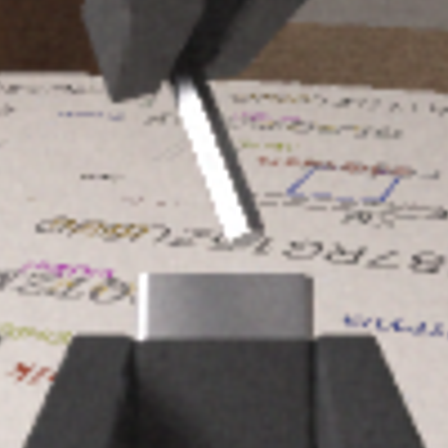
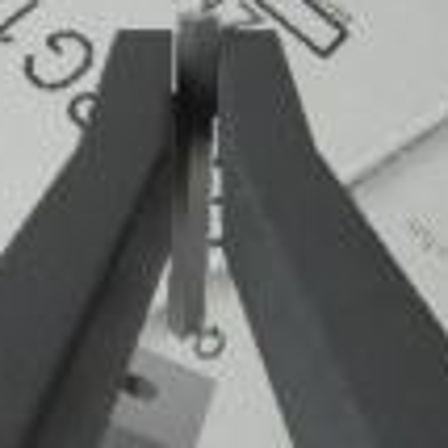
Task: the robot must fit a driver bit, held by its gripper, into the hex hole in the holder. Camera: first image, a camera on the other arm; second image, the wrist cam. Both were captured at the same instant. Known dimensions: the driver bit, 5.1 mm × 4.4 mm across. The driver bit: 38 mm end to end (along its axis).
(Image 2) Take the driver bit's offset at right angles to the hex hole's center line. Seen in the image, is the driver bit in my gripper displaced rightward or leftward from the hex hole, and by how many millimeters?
Rightward, 2.5 mm

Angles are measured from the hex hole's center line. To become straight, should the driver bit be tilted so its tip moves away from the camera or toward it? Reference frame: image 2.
It should be tilted so its tip moves toward the camera.

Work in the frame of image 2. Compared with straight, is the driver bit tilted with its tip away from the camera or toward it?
It's tilted with its tip away from the camera.

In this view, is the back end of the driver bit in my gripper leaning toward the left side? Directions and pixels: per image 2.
Yes

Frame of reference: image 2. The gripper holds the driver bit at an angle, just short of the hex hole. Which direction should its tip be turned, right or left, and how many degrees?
Left, 19 degrees

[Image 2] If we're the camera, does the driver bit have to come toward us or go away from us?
toward us

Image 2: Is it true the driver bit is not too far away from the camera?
No

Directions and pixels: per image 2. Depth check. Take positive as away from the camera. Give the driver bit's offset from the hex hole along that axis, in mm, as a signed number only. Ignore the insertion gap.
+1.6
